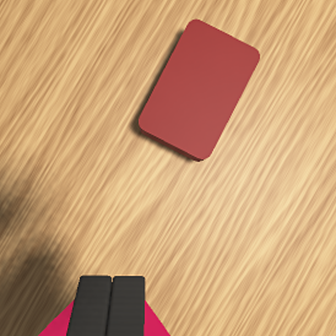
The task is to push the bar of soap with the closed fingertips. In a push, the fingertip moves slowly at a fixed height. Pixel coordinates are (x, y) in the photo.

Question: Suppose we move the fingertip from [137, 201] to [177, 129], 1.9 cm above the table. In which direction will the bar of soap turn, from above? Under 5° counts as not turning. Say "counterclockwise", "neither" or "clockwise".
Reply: neither
